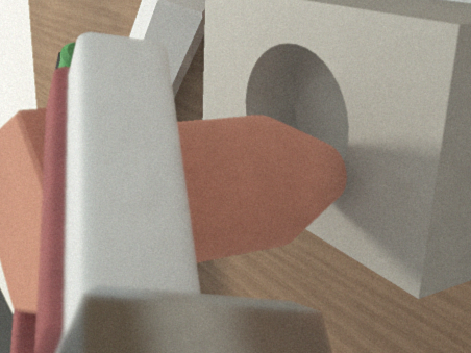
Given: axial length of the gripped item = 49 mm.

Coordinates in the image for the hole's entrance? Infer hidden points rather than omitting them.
[291, 117]
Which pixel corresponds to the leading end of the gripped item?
[323, 171]
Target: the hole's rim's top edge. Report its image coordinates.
[273, 46]
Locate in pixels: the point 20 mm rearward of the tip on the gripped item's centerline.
[213, 187]
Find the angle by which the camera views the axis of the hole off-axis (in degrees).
51
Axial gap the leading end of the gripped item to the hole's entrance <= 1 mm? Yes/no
yes
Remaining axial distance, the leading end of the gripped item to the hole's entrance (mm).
1 mm
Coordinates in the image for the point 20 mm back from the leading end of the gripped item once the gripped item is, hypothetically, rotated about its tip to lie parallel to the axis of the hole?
[211, 198]
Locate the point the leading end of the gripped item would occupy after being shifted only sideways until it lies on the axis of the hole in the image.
[288, 118]
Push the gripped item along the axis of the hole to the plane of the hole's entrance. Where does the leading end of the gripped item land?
[326, 171]
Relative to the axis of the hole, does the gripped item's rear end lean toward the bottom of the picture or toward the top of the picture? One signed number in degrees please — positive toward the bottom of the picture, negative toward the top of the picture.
-4
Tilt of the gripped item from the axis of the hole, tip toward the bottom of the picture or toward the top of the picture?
down
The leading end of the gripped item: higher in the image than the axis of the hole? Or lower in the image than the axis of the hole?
lower
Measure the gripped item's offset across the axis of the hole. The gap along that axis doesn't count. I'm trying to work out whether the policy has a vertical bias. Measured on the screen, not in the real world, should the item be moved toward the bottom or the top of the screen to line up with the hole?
Top
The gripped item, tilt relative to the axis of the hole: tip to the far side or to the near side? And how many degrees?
3 deg to the far side
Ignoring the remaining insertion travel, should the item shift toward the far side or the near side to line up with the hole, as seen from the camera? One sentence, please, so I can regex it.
It should shift toward the far side.
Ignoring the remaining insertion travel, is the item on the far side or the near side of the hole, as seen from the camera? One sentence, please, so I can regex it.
It is on the near side.
